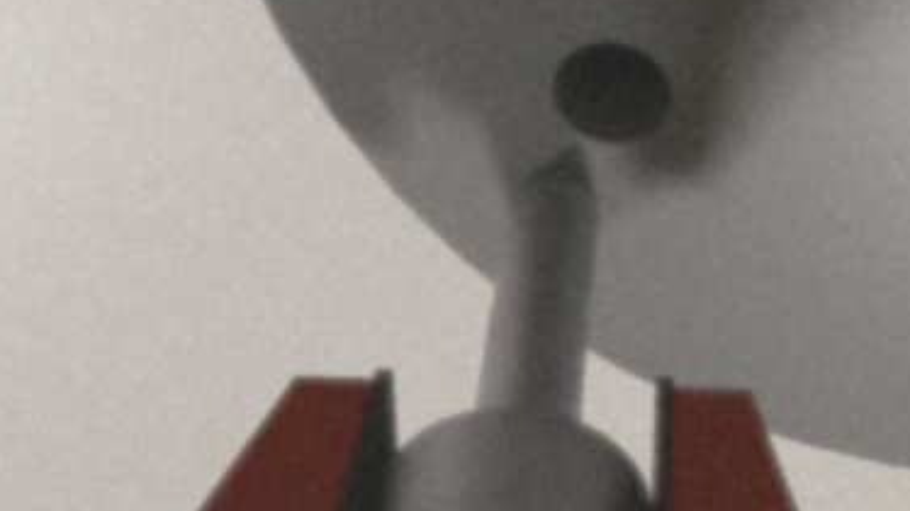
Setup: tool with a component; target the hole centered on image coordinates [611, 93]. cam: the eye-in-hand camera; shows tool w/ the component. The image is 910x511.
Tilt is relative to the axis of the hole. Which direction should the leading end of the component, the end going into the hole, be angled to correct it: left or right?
right
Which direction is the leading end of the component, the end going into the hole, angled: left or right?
left
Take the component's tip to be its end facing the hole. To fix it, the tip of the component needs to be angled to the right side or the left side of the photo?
It needs to be angled to the right side.
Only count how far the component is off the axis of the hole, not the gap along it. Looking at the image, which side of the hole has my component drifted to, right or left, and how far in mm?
Left, 1.6 mm
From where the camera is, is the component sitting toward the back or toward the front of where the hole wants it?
back
